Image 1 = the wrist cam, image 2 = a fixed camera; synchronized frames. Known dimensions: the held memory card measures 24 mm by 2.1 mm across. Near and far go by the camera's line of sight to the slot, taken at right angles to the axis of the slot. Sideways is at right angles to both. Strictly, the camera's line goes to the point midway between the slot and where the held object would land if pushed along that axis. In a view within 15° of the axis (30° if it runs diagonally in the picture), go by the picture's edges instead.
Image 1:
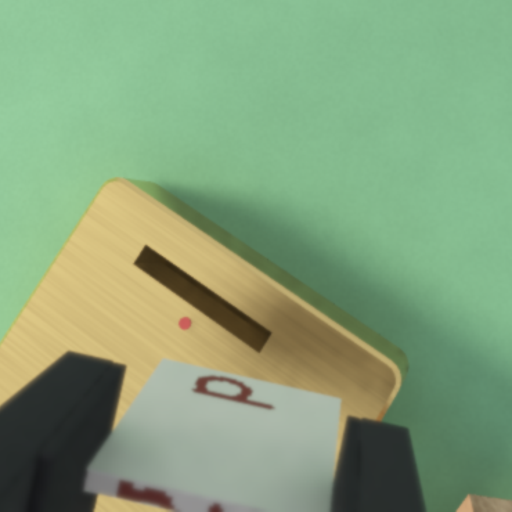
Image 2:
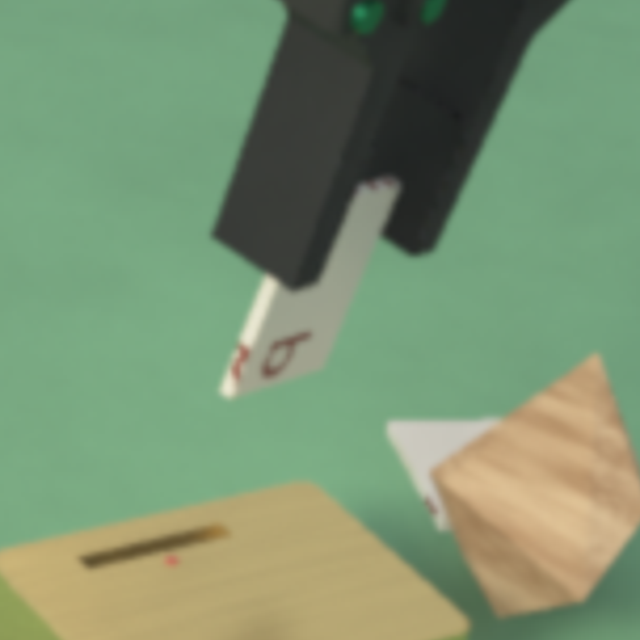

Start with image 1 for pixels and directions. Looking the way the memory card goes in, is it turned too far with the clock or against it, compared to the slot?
Against it
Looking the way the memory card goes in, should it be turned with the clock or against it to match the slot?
With it
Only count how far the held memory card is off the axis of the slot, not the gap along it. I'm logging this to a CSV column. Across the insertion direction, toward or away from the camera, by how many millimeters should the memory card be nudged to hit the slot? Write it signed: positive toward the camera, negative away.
-10.3
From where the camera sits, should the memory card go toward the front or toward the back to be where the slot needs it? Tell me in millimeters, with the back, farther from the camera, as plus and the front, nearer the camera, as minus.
+10.3 mm
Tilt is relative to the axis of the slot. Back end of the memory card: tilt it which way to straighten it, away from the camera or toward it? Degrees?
Away from the camera, 2°
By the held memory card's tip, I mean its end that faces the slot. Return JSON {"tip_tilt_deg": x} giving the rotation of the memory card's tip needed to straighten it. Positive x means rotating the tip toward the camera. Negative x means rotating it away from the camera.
{"tip_tilt_deg": 2}
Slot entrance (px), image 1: (201, 297)
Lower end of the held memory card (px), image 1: (250, 385)
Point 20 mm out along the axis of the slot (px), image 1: (158, 308)
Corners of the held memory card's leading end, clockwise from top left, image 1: (163, 357), (341, 398), (337, 413), (159, 373)
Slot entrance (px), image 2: (155, 546)
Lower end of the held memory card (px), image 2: (272, 380)
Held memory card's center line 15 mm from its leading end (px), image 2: (307, 294)
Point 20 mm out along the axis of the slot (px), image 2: (170, 431)
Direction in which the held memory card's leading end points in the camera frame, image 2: [-0.32, 0.76, 0.57]
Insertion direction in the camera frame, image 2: [-0.10, 0.79, 0.61]
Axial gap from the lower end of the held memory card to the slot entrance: 24.9 mm
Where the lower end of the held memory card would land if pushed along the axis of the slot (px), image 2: (251, 523)
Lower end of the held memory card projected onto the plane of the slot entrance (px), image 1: (289, 359)
